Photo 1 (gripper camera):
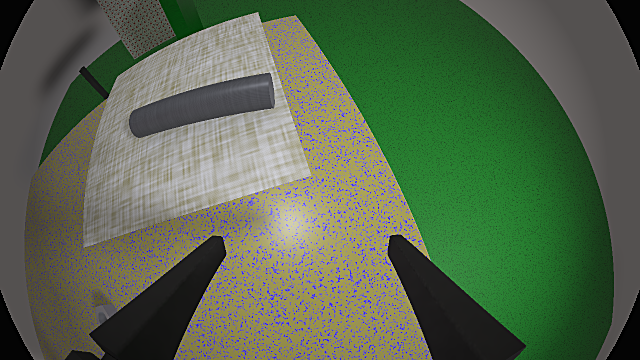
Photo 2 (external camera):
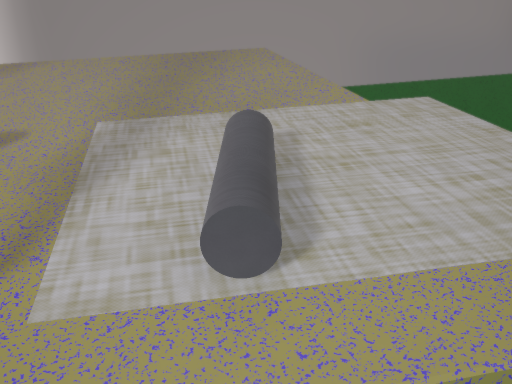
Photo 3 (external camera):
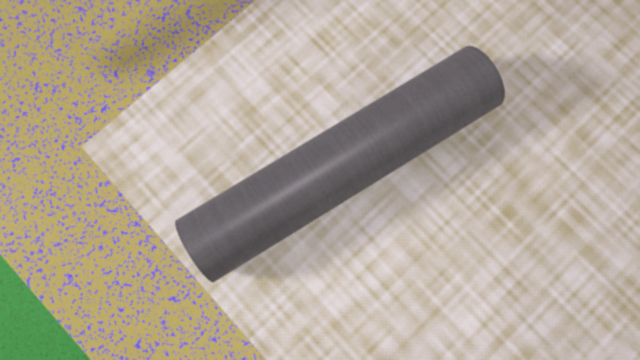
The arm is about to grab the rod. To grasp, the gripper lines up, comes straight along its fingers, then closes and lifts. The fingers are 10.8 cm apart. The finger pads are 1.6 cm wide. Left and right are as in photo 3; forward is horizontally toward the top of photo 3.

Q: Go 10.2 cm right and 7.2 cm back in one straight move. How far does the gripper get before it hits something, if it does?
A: All the way
